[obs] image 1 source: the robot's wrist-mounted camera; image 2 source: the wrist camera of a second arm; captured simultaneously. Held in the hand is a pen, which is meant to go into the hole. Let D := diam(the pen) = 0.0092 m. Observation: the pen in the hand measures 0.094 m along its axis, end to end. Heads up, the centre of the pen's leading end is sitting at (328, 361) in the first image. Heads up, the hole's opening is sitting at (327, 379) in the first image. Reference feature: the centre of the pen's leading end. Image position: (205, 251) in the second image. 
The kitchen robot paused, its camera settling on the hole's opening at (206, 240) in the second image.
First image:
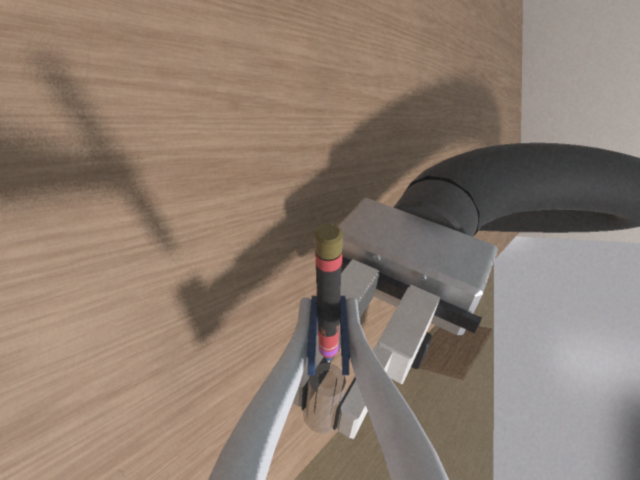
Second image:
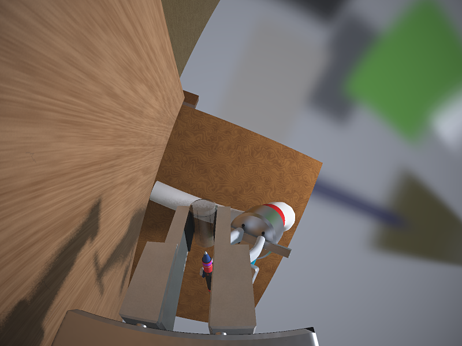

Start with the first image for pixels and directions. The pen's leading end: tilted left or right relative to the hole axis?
Right
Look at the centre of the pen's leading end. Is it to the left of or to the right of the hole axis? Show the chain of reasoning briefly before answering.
Leading end at (328, 361), hole at (327, 379)
Gap along the axis ≈ 12.7 mm
Pushed straight in, it lands at (326, 375)
Its miss has a component of 1.7 px left
Scale that way ≈ 1.96 px/mm
Offset = 1.7 / 1.96 = 0.9 mm
So: Left
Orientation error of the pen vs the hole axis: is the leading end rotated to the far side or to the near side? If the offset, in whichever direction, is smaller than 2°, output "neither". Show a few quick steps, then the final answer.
Leading end at (328, 361)
50 mm back along its center line: (328, 306)
If it were straight, that would be at (338, 291)
The difference has a component of 14.7 px to the near side
At about 1.84 px/mm, that's 14.7 / 1.84 = 8.0 mm
Its tail end leans asin(8.0 / 50) = 9° that way, so its leading end points to the far side
So: Far side
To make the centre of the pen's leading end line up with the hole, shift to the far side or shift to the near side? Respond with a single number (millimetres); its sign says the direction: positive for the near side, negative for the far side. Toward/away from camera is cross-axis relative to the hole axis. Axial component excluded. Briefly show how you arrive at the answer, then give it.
The first image: leading end at (328, 361), hole at (327, 379)
The second image: leading end at (205, 251), hole at (206, 240)
Let g be the gap along the axis, d the offset away from the first image's camera, and s the offset to the right in the first image
s ≈ -0.9 mm
In the first image it looks 8.3 mm out along the axis: 0.52 g + 0.85 d = 8.3
In the second image it looks 10.2 mm out along the axis: 0.74 g + 0.58 d + 0.34 s = 10.2
Solving: g = 12.6 mm, d = 2.1 mm
So: 2.1
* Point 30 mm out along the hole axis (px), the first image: (333, 343)
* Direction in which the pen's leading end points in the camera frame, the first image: [0.01, 0.68, 0.73]
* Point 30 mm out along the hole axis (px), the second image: (208, 262)
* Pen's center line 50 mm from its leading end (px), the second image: (209, 276)
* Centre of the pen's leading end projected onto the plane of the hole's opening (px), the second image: (204, 241)
